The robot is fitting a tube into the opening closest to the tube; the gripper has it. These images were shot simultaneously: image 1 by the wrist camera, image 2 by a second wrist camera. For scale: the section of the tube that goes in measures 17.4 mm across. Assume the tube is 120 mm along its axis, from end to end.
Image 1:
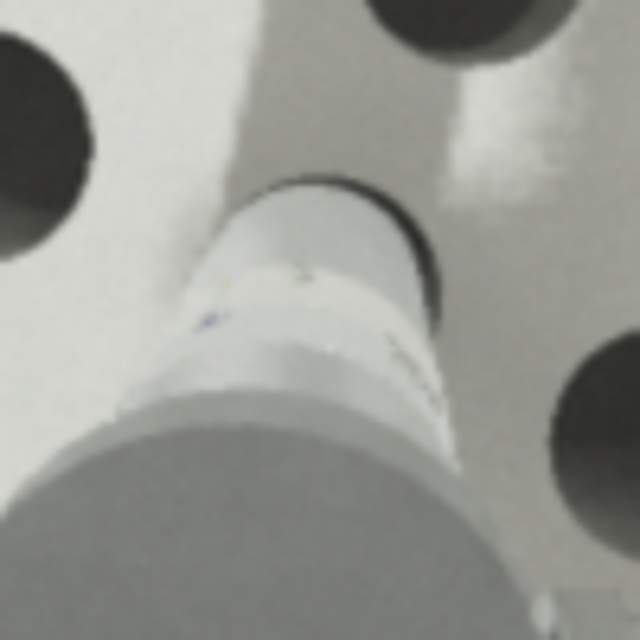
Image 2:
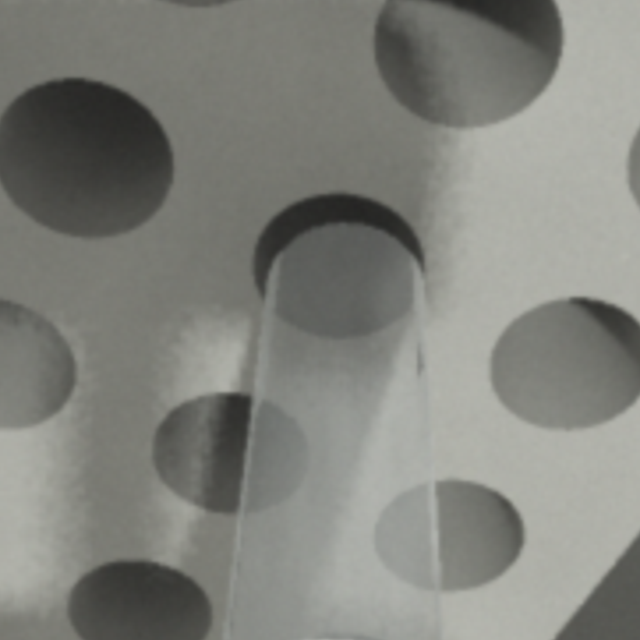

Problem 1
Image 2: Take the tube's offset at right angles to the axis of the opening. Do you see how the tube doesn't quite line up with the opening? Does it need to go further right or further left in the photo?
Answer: It needs to go further left.
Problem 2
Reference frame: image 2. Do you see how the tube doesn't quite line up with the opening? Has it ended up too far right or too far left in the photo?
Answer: It's ended up too far right.
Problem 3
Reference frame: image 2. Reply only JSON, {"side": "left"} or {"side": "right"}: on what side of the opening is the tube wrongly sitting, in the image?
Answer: {"side": "right"}
